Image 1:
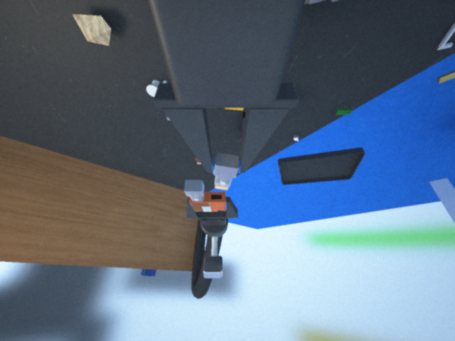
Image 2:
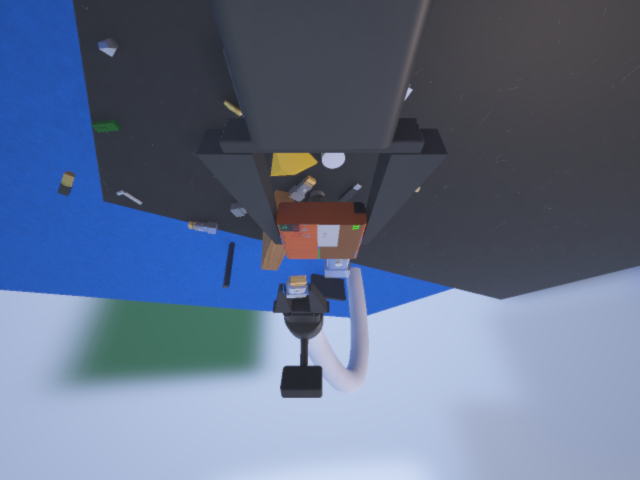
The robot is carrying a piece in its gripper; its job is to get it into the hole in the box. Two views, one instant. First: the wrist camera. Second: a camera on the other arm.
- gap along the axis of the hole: 53.6 mm
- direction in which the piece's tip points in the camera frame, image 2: [0.14, -0.42, -0.90]
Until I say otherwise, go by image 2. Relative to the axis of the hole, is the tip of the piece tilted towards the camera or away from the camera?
towards
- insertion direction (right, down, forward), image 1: [0.00, 0.50, 0.86]
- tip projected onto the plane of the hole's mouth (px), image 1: (222,200)
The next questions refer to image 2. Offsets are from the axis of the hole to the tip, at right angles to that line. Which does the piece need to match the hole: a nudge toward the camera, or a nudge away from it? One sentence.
It needs a nudge away from the camera.
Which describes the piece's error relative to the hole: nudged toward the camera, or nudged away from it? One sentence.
It's nudged toward the camera.
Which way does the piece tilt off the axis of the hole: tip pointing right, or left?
right
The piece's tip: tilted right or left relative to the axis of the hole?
right
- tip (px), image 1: (221,186)
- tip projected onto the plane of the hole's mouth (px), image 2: (292,256)
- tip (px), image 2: (298,279)
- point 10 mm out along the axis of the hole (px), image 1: (216,194)
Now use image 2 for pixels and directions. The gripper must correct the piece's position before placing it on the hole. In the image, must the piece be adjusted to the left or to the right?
To the right
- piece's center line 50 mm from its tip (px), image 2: (296,289)
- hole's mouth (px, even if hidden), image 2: (304,249)
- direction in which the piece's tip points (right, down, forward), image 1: [-0.14, 0.57, 0.81]
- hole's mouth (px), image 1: (216,196)
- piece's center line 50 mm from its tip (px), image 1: (226,163)
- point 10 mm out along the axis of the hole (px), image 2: (305,254)
